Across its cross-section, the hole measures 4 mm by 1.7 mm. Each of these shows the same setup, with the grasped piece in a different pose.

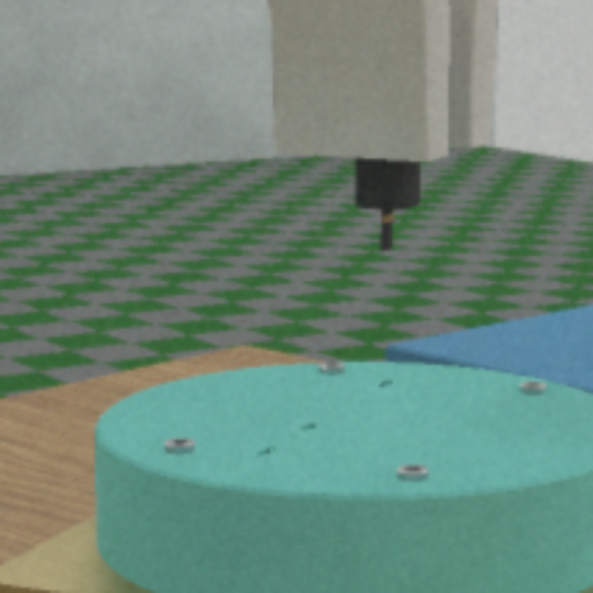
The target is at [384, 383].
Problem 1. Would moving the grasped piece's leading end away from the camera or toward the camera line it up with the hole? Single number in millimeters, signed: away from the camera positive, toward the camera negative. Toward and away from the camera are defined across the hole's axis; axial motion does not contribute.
0
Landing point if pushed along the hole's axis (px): [384, 383]

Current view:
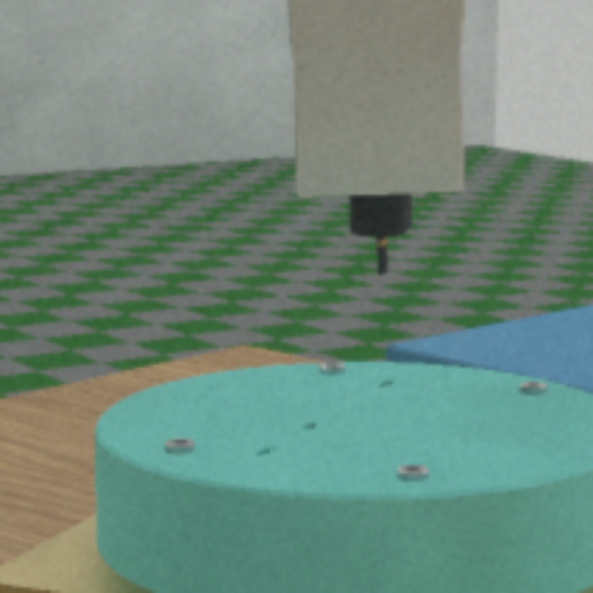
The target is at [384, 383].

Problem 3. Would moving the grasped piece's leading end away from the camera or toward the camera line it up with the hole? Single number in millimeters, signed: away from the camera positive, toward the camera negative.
-2
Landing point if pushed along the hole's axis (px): [381, 380]

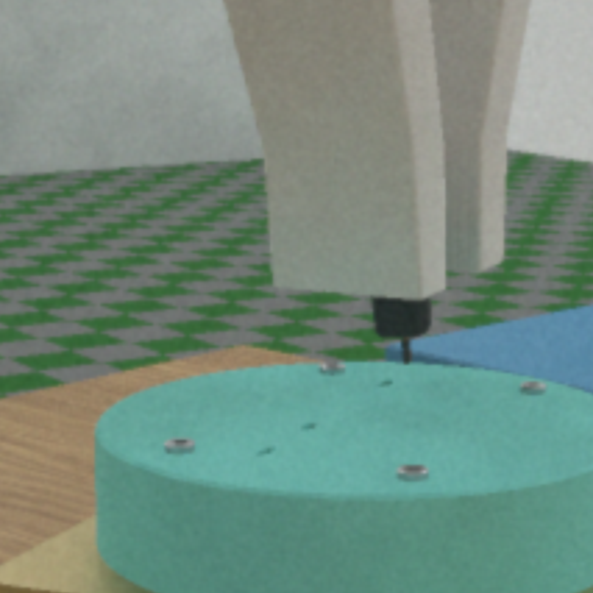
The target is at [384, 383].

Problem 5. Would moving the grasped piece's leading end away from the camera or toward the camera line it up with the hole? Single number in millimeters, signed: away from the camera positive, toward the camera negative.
-2
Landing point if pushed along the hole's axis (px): [407, 380]

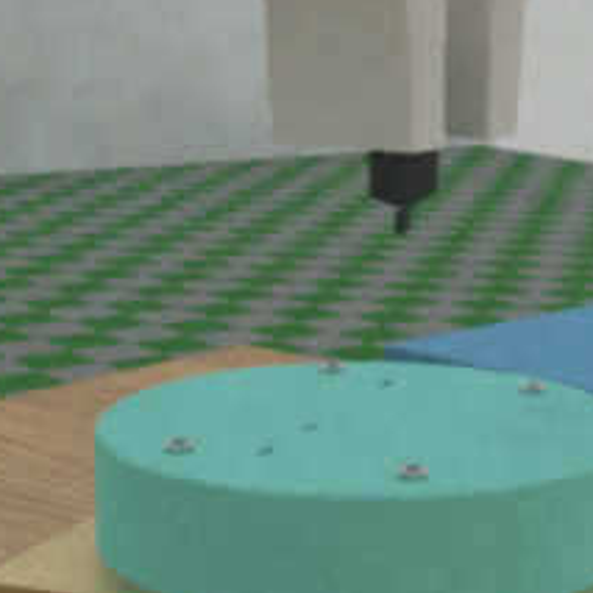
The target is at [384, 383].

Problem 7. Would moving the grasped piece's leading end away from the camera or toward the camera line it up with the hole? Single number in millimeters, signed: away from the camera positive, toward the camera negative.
1
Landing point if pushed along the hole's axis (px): [400, 384]

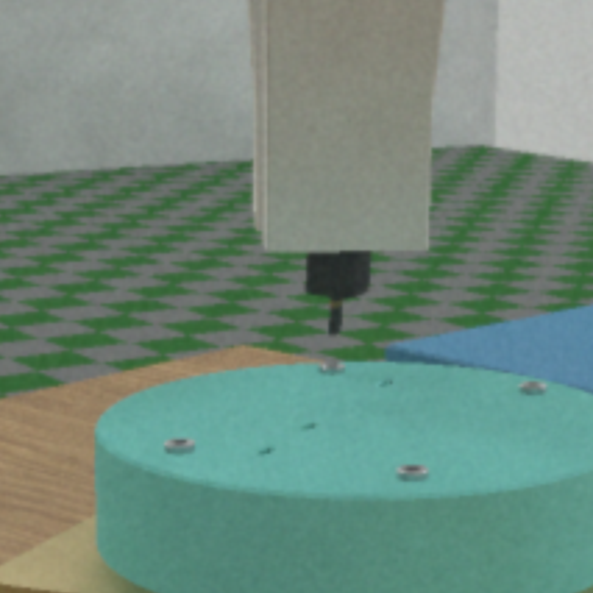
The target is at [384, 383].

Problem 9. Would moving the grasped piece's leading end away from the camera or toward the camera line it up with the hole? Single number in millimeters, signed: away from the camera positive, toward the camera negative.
-7
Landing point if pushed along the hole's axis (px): [334, 372]

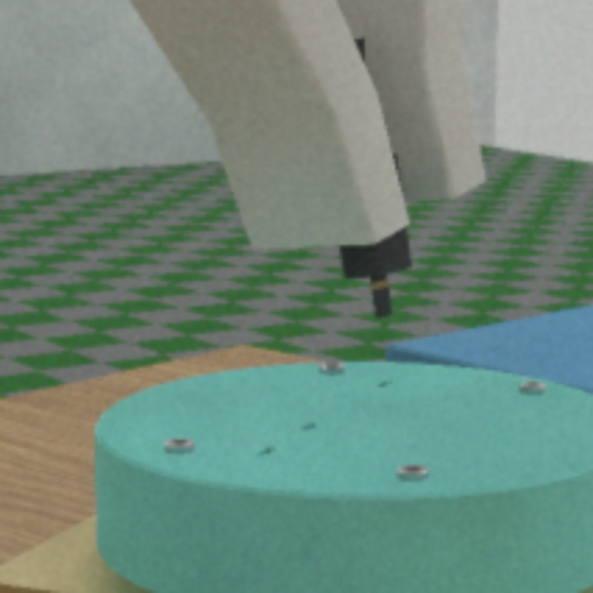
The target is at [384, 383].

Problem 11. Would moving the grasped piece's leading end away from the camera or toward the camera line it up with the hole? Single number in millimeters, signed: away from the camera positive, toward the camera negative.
2
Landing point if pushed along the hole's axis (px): [383, 386]

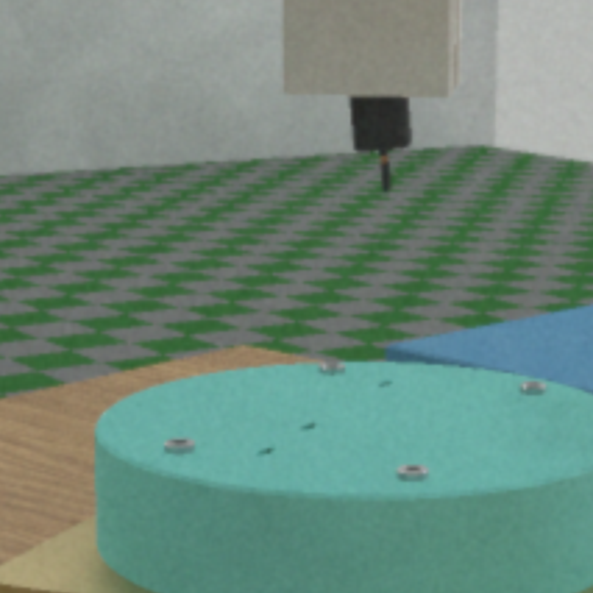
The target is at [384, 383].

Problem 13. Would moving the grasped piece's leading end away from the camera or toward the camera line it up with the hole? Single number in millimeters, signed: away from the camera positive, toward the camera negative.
0
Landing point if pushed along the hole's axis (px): [384, 383]
